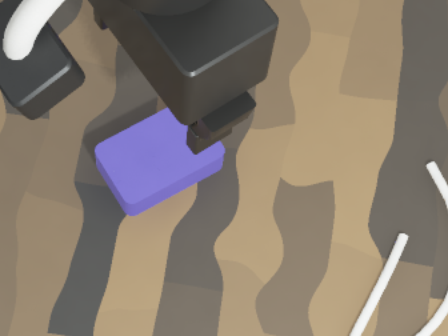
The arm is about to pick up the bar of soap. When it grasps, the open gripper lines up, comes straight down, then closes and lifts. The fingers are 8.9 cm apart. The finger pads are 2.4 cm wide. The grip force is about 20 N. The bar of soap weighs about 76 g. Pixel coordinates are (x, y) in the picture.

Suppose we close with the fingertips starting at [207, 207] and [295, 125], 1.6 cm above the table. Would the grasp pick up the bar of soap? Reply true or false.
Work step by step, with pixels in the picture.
Way in: clear.
Between the pads: nothing. They close 0.6 cm to the side of it.
Answer: false
